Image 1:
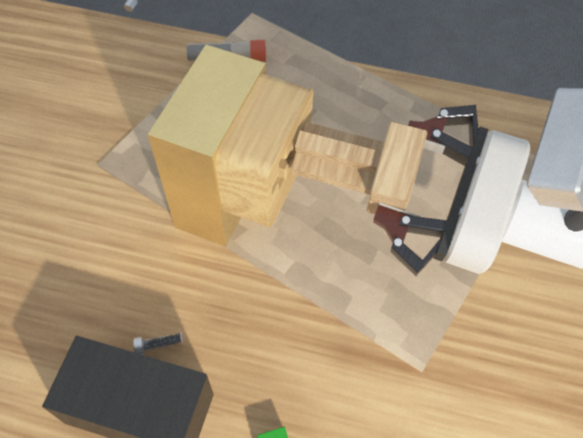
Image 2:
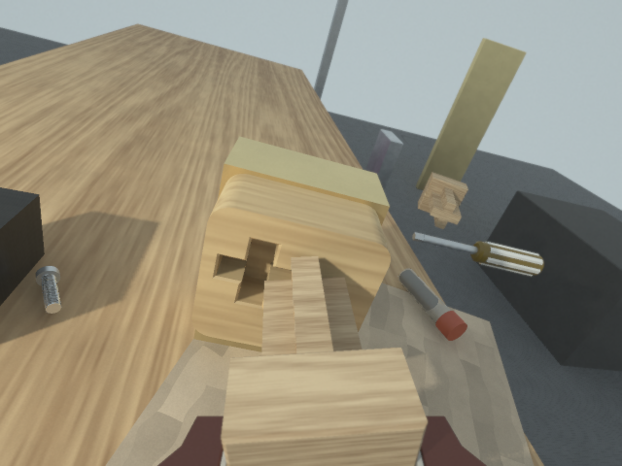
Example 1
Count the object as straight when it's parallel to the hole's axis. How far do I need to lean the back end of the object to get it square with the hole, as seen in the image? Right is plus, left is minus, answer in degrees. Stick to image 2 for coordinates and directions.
-5°
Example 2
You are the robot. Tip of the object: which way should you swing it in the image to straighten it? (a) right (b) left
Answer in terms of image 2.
a
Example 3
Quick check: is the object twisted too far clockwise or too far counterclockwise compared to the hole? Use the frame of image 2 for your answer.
counterclockwise
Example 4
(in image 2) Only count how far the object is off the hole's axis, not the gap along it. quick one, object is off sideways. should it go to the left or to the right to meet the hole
to the left
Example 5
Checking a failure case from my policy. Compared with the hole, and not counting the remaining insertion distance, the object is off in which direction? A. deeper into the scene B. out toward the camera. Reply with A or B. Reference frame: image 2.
A
